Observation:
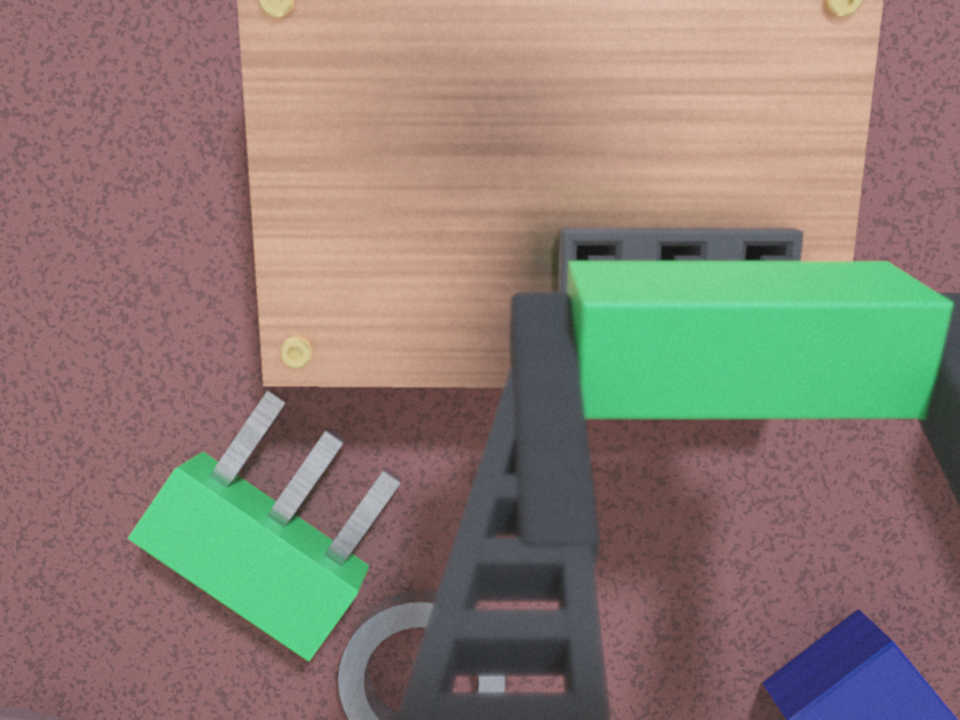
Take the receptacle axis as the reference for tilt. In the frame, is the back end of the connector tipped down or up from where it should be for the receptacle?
down

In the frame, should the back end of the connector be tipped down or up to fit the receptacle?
up

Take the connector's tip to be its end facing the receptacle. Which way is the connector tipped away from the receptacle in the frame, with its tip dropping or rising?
rising
